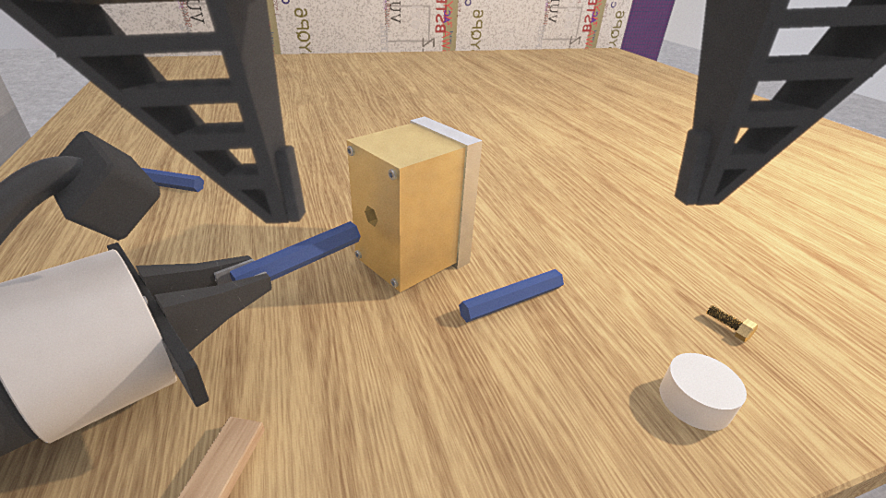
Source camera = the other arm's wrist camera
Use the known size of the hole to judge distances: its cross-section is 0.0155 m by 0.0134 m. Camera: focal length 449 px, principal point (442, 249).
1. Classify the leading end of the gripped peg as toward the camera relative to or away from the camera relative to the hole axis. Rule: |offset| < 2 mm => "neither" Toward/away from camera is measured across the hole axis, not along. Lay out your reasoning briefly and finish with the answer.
Tip at (354, 231), hole at (371, 216)
Gap along the axis ≈ 12.3 mm
Pushed straight in, it lands at (369, 225)
Its miss has a component of 5.1 px away from the camera
Scale that way ≈ 0.7 px/mm
Offset = 5.1 / 0.7 = 7.3 mm
Answer: away
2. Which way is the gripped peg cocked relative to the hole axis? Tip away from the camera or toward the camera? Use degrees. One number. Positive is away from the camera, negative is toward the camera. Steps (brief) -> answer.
If it were straight, the gripped peg would be seen about 64° from end-on
It's seen about 67° from end-on
Its rear end leans 67 - 64 = 3° away from the camera, so its tip points toward the camera
Answer: -3
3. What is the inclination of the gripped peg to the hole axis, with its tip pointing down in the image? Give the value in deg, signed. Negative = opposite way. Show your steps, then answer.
Tip at (354, 231)
50 mm back along its center line: (285, 261)
If it were straight, that would be at (285, 259)
The difference has a component of 2.1 px down in the image
At about 1.64 px/mm, that's 2.1 / 1.64 = 1.3 mm
Its rear end leans asin(1.3 / 50) = 1° that way, so its tip points up in the image
Answer: -1
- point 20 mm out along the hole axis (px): (345, 226)
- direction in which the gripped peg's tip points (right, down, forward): [0.75, -0.39, 0.54]
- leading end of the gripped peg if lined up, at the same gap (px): (355, 222)
